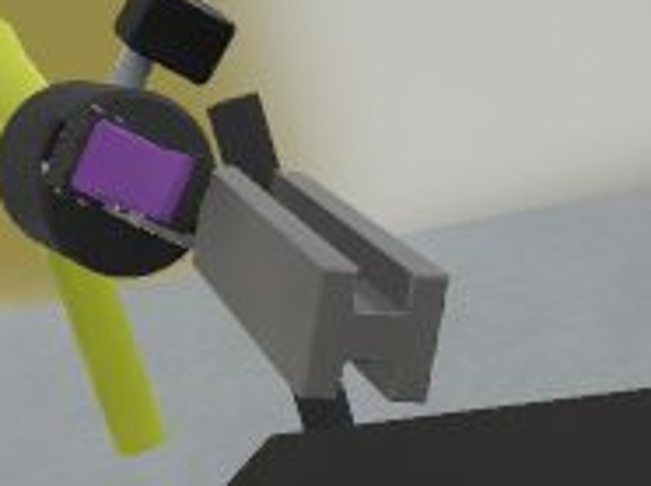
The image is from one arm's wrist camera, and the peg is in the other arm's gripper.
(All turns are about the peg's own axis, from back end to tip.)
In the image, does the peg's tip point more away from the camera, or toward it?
toward
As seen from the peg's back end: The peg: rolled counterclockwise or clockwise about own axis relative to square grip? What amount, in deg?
clockwise, 21°
